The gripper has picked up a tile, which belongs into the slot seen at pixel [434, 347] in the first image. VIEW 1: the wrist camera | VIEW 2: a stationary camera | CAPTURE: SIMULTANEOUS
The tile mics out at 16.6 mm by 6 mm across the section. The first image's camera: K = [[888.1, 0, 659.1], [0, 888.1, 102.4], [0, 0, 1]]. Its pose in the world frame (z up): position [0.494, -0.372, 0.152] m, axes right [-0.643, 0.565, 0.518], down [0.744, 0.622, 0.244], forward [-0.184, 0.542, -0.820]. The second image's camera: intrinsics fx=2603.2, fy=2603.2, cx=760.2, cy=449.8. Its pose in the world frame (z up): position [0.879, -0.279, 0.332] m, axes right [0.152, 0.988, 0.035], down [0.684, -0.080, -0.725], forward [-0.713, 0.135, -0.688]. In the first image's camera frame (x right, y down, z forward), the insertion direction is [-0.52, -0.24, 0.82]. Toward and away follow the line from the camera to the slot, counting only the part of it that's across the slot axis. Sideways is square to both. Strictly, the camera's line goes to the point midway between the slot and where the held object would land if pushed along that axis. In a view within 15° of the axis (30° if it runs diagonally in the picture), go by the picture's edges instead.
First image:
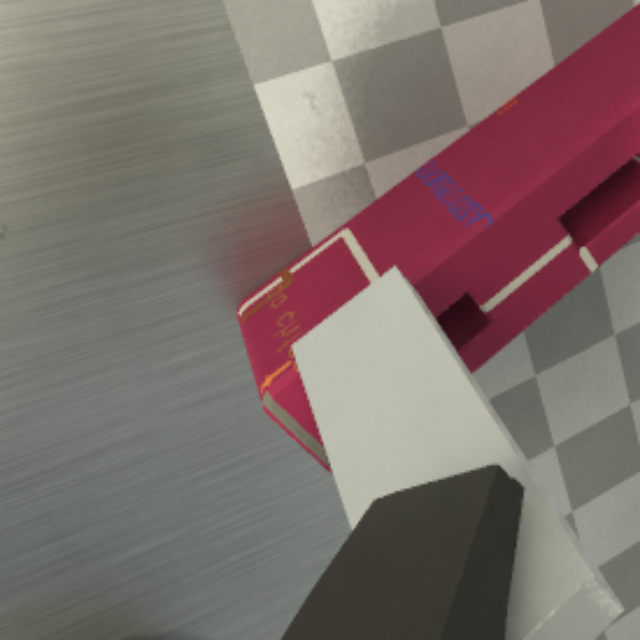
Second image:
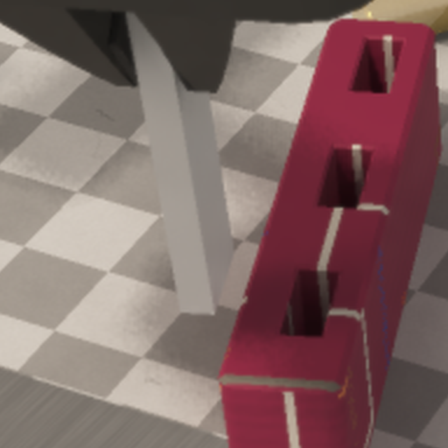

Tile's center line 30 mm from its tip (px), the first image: (415, 438)
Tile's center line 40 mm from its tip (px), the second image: (176, 97)
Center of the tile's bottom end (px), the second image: (207, 283)
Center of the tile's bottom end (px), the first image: (356, 318)
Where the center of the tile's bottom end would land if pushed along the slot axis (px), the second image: (212, 311)
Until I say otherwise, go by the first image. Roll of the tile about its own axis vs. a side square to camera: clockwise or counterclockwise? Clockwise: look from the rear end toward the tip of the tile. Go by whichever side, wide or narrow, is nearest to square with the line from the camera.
Counterclockwise
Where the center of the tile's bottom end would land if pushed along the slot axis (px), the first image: (345, 298)
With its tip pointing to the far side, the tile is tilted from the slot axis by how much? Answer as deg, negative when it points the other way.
1
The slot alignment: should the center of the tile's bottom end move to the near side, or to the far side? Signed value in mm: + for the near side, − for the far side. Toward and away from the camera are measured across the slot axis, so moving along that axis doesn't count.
-15.6
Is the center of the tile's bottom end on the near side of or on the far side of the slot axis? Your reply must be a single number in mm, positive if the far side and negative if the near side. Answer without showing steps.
-15.6
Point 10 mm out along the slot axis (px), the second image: (304, 256)
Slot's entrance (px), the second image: (309, 300)
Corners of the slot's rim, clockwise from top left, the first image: (370, 373), (468, 293), (493, 324), (398, 403)
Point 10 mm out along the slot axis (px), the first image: (455, 380)
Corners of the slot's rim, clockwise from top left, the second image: (298, 266), (339, 269), (321, 335), (278, 332)
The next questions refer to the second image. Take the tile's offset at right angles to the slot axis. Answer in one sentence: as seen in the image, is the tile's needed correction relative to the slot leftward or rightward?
Its needed correction is rightward.
